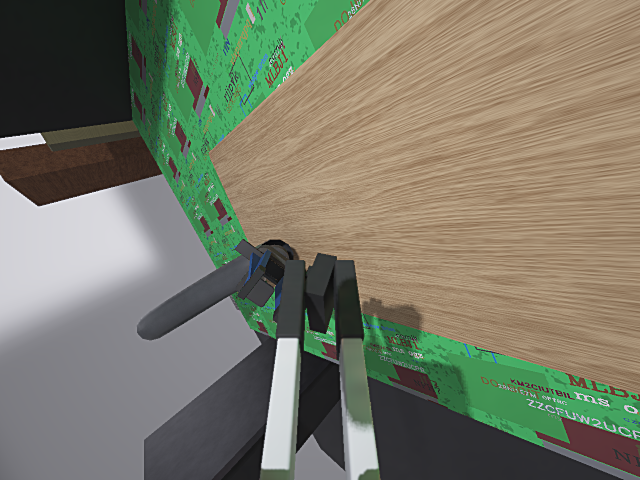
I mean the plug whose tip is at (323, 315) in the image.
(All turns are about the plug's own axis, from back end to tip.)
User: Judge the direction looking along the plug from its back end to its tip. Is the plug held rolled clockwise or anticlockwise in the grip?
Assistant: clockwise
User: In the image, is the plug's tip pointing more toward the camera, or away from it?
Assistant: away
